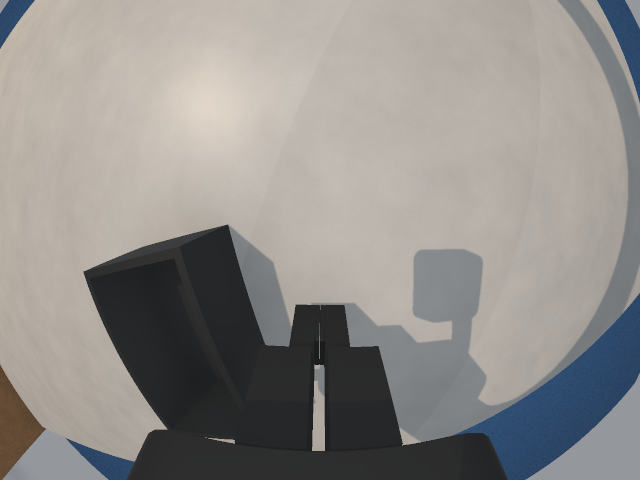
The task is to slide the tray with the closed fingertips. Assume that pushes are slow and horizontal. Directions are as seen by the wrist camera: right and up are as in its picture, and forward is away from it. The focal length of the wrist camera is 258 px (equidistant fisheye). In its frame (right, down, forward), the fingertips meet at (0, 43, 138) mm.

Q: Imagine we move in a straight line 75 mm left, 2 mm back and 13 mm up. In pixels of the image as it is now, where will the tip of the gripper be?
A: (192, 291)

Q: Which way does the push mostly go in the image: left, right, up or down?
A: left

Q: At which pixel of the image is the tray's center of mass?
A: (193, 335)

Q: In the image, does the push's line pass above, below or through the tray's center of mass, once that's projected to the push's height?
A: Above it

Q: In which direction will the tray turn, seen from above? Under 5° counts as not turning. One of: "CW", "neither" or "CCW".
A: CCW
